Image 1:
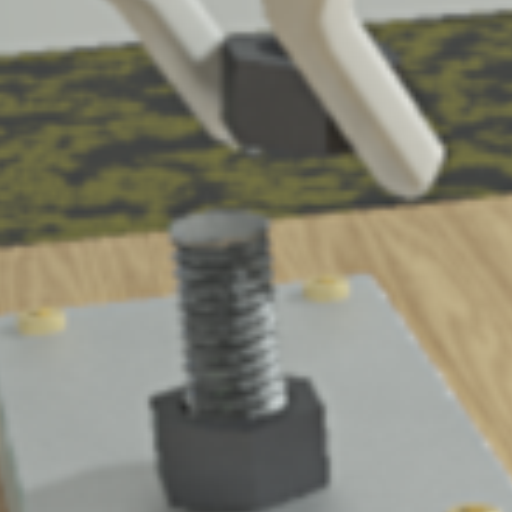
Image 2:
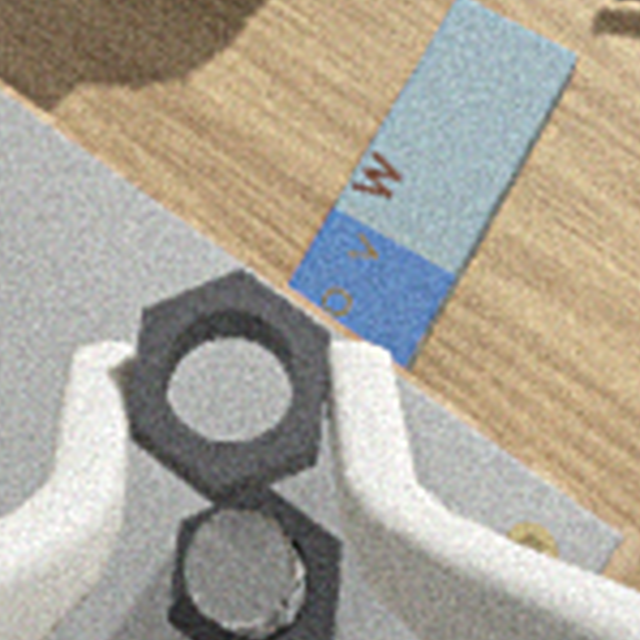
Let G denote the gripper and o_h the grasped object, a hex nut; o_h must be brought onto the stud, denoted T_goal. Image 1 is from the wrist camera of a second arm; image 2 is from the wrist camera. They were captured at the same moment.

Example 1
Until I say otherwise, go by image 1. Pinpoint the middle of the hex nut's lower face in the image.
(308, 136)

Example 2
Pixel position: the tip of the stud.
(219, 224)

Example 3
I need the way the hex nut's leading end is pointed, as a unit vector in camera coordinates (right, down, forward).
[-0.09, 0.91, 0.40]

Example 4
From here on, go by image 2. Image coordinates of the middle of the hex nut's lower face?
(230, 400)

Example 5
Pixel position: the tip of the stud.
(238, 567)

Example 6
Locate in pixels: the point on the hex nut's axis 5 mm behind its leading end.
(229, 381)

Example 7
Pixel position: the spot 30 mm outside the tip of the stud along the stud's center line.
(192, 524)

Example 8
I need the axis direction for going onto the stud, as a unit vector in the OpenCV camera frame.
[0.11, 0.40, 0.91]

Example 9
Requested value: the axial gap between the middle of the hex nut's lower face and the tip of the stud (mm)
4.4 mm

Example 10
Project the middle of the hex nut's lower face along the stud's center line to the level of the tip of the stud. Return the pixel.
(235, 410)

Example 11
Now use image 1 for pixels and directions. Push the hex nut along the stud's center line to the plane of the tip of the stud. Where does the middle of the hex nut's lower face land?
(312, 191)

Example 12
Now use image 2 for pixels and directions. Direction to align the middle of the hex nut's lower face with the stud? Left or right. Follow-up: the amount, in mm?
Right, 0.1 mm

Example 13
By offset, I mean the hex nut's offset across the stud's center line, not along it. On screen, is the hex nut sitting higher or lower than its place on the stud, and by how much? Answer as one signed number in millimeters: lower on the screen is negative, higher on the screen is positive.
+10.6 mm

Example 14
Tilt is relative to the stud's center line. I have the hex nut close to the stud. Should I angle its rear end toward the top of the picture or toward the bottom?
Bottom

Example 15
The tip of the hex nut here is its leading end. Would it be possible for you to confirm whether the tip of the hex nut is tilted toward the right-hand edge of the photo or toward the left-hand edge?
It is tilted toward the left-hand edge.

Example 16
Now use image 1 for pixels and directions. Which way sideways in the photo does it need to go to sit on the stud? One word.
left

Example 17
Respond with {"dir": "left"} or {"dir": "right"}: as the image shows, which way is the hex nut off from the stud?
{"dir": "right"}
